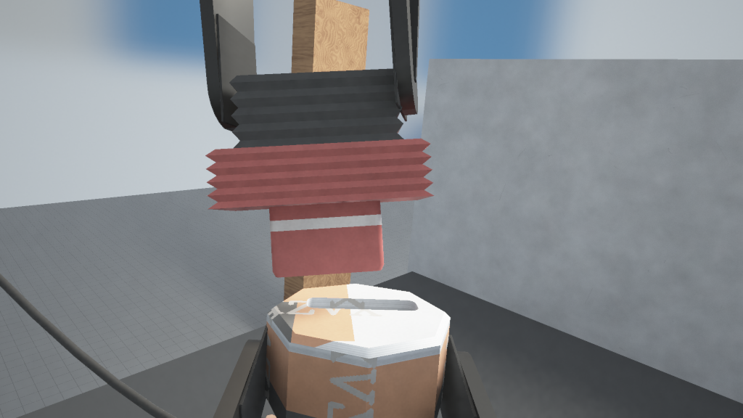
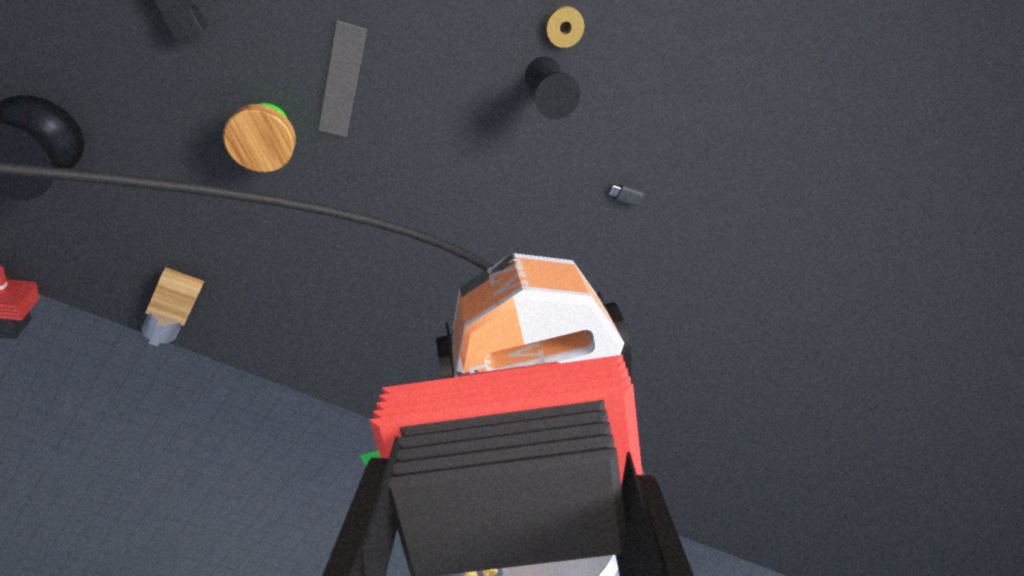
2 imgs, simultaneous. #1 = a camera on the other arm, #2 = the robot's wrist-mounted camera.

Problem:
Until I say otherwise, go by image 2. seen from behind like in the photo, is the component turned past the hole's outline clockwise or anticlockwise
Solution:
clockwise
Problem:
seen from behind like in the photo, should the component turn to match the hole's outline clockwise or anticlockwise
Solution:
anticlockwise
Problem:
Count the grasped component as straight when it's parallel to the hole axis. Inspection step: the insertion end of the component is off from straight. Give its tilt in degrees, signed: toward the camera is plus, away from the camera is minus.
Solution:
-9.5°
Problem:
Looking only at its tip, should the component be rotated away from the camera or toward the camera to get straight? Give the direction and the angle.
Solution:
Toward the camera, 9.5°
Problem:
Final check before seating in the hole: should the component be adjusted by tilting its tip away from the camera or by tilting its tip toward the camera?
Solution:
It should be adjusted by tilting its tip 9.5° toward the camera.
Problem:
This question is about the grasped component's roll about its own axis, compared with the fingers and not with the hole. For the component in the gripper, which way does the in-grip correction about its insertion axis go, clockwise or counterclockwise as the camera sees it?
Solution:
clockwise
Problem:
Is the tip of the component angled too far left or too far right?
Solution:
Too far right
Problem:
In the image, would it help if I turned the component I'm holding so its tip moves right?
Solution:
No
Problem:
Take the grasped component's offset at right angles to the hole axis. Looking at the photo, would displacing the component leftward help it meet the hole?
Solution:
No
